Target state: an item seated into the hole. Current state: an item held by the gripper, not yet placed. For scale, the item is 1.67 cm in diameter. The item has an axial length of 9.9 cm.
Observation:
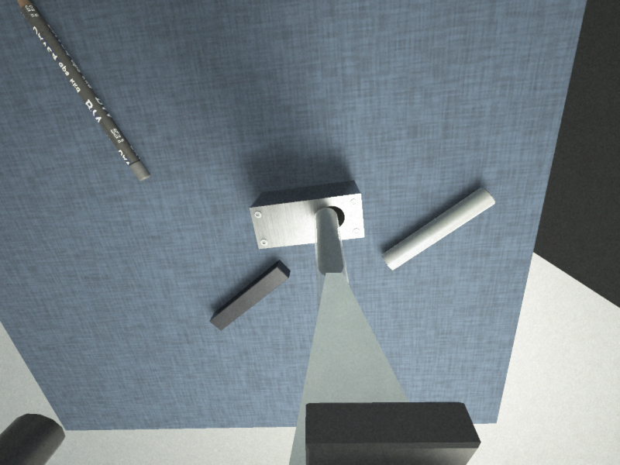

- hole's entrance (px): (332, 217)
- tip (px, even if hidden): (325, 217)
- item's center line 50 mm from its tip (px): (330, 260)
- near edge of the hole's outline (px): (332, 205)
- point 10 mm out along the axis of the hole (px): (332, 222)
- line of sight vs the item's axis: 30 degrees
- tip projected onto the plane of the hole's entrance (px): (325, 216)
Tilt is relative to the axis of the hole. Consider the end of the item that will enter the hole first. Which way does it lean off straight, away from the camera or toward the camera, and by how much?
Toward the camera, 11°
